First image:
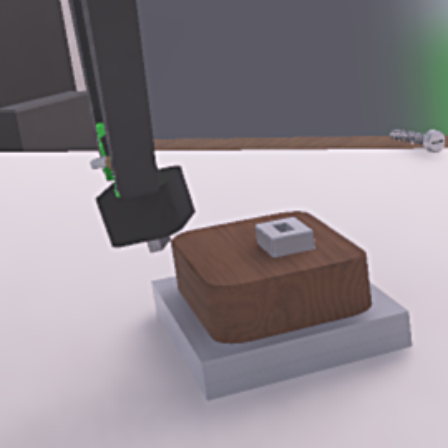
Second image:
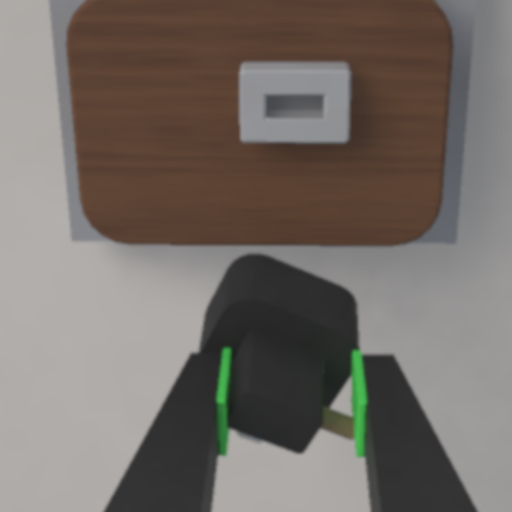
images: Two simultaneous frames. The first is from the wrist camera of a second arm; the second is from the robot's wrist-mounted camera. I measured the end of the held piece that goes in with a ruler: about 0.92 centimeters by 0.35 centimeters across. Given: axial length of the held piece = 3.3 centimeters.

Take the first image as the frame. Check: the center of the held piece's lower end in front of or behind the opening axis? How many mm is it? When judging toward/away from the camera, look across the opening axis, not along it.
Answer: In front, 4.2 mm
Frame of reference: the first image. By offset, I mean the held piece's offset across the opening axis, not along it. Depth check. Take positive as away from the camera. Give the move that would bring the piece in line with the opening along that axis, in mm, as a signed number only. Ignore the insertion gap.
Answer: +4.2
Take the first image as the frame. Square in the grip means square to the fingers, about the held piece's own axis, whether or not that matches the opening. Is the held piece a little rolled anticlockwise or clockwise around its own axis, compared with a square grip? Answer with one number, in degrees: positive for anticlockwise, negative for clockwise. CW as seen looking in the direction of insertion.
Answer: -25
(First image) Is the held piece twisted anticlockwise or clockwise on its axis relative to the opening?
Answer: Clockwise
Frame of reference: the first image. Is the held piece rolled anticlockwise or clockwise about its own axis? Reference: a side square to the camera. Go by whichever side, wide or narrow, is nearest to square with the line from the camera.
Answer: Clockwise
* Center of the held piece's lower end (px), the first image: (161, 246)
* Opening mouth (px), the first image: (283, 227)
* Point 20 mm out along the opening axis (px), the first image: (274, 158)
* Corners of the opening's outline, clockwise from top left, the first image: (272, 224), (285, 222), (294, 229), (281, 232)
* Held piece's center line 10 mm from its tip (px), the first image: (149, 212)
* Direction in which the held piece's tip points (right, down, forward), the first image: [0.22, 0.93, 0.30]
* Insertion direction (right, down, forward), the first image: [0.08, 0.96, 0.26]
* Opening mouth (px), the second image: (294, 107)
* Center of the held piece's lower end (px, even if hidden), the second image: (281, 295)
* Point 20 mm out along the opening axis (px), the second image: (294, 145)
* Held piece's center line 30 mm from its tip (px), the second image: (275, 408)
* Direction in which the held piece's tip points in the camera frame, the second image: [0.04, -0.55, 0.84]
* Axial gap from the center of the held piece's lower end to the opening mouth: 0.9 mm
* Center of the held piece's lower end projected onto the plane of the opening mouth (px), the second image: (281, 292)
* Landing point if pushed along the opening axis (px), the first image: (161, 249)
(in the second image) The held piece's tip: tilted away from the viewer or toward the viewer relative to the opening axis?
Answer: Toward
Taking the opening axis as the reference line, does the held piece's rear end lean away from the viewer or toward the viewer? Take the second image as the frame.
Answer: Away
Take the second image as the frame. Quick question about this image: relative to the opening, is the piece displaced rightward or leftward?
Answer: It's displaced leftward.
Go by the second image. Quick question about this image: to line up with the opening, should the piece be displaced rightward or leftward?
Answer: It should be displaced rightward.
